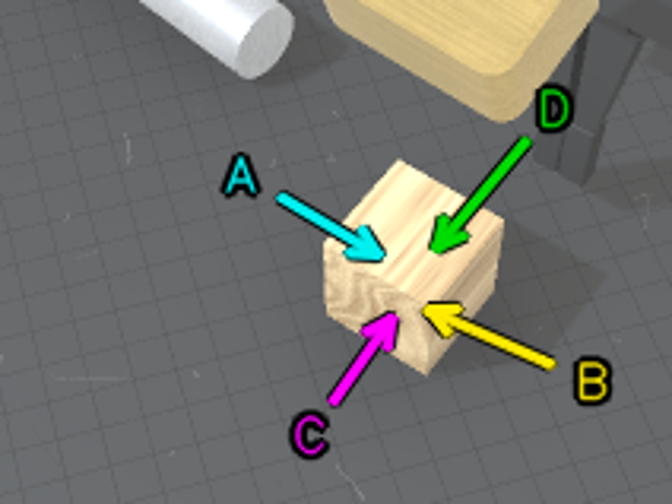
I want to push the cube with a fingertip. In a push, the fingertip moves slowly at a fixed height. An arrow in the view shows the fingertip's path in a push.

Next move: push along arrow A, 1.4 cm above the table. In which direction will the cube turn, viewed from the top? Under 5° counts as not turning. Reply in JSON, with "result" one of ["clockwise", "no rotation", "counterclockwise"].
{"result": "no rotation"}
